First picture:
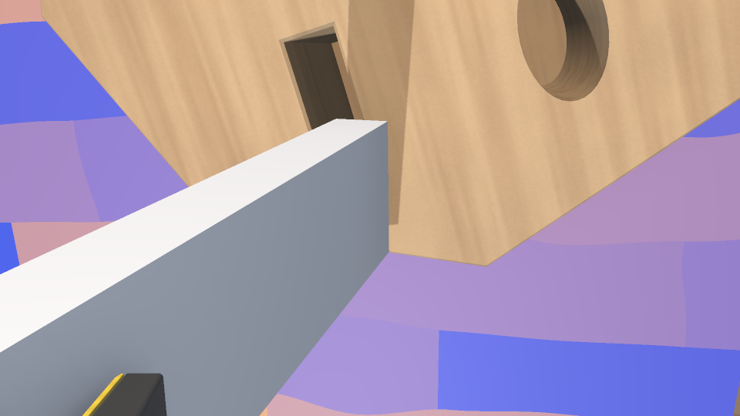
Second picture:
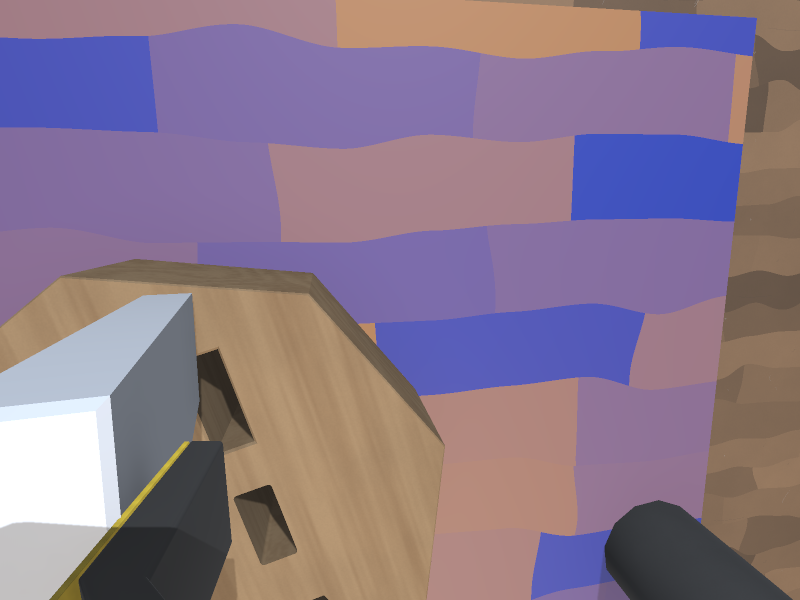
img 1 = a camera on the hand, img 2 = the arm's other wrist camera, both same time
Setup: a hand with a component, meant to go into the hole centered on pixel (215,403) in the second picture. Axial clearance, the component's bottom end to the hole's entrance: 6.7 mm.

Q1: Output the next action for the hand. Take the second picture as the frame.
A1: Tilt the component's rear end 11° to the left and 4° toward the bottom of the picture, pivoting on its tip. Turn it 17° anticlockwise, as seen from its rear end. Move the component 12 mm to the right and 25 mm toward the bottom of the picture. Then slide it straight in.
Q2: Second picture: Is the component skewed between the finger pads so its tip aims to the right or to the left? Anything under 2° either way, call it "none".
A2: left
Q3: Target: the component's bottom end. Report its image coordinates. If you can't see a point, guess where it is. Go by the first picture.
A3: [364, 185]
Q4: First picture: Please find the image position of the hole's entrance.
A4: [328, 100]
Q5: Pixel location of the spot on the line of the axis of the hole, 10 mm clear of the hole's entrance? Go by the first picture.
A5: [320, 104]
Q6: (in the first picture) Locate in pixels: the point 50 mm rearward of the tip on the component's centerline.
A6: [288, 248]
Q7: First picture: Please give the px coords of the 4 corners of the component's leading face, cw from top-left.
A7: [341, 122], [385, 124], [386, 246], [346, 241]
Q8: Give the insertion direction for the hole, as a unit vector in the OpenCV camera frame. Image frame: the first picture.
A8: [0.15, -0.27, 0.95]
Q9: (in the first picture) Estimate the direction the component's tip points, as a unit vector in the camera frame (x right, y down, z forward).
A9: [0.34, -0.32, 0.88]
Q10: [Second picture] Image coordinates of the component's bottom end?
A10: [172, 349]
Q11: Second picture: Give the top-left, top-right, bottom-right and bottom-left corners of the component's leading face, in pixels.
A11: [147, 298], [189, 296], [196, 397], [155, 401]
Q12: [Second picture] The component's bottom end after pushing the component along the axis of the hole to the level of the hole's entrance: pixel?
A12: [177, 344]
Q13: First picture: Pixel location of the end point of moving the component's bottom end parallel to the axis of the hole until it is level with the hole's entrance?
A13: [368, 180]
